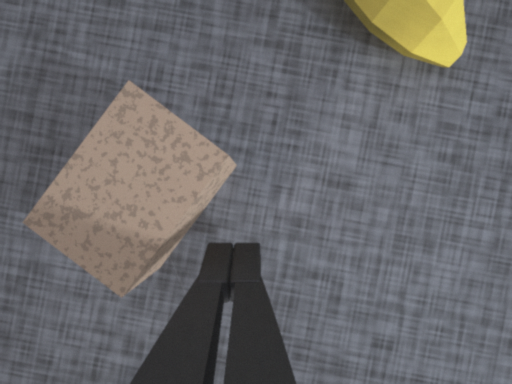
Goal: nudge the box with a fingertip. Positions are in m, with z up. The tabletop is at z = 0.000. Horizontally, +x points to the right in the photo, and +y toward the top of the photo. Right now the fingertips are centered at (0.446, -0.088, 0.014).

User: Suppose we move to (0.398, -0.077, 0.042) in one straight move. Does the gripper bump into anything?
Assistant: Yes.
